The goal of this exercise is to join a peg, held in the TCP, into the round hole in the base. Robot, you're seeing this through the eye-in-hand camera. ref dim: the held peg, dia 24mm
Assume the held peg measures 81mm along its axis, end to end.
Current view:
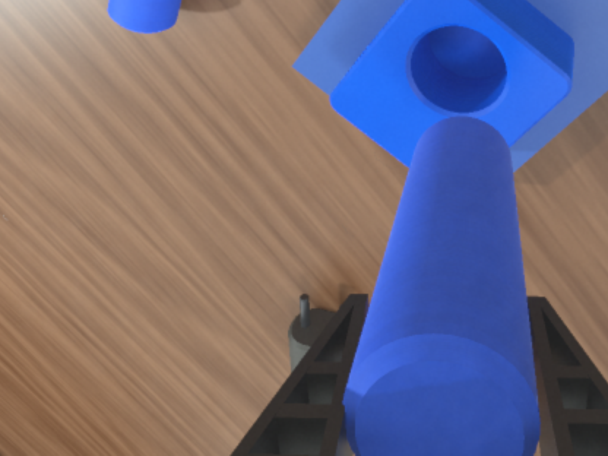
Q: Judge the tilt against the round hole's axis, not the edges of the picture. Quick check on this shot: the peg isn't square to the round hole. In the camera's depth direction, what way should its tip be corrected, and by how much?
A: Toward the camera, 15°

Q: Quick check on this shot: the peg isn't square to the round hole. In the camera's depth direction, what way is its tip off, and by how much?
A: Away from the camera, 15°

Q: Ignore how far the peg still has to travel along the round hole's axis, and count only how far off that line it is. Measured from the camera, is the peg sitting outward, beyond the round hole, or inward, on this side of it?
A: Outward

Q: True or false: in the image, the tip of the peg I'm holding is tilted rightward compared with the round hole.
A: False

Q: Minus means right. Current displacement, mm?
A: -9.4 mm

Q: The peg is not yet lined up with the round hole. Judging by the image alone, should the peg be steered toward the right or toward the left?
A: Toward the left
